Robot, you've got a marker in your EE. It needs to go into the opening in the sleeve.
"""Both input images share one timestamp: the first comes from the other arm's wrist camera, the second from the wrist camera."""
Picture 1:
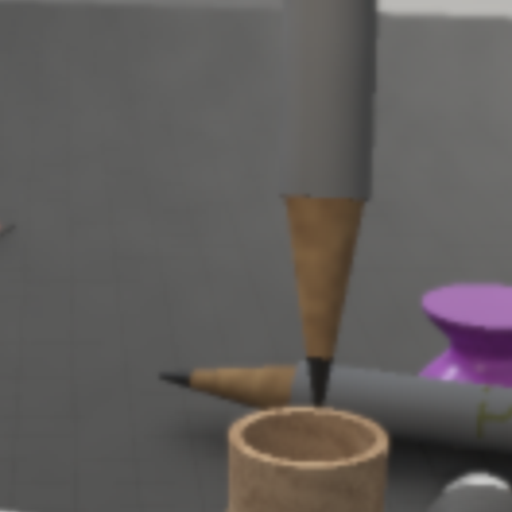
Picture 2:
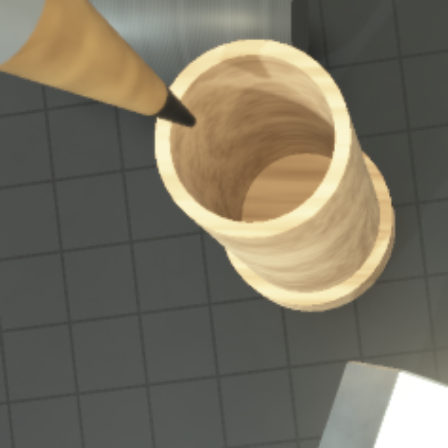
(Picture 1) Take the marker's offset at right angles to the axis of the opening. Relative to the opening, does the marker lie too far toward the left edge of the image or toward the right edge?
It lies too far toward the right edge.
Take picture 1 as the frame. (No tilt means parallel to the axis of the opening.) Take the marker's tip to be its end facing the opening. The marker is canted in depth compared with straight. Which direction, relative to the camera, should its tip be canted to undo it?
Away from the camera
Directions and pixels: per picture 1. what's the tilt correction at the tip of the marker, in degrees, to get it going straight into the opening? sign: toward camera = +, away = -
-16°
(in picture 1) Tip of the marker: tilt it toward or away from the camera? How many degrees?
Away, 16°
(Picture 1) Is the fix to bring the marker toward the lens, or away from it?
Toward the lens, 7.1 mm.
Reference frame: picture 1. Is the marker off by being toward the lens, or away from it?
Away from the lens, 7.1 mm.
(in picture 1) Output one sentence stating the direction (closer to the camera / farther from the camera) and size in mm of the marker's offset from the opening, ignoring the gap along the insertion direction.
The marker is 7.1 mm farther from the camera.
